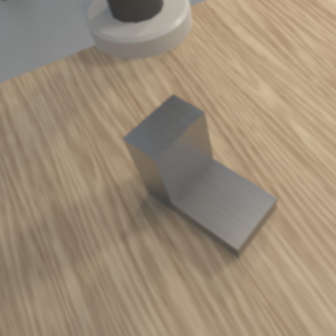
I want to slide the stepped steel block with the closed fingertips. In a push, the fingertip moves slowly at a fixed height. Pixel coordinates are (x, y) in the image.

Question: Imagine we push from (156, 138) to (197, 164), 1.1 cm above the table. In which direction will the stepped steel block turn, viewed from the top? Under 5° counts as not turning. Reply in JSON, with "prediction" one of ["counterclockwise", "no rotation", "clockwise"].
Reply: {"prediction": "clockwise"}
